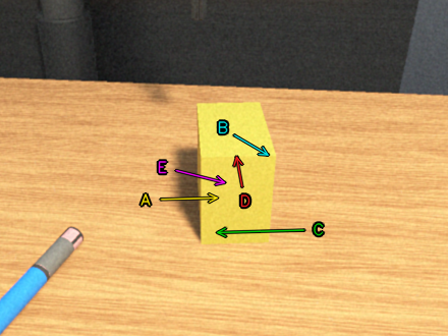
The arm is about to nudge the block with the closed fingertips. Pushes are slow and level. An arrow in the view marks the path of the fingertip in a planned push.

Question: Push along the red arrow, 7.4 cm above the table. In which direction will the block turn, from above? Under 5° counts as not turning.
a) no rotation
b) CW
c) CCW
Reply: a
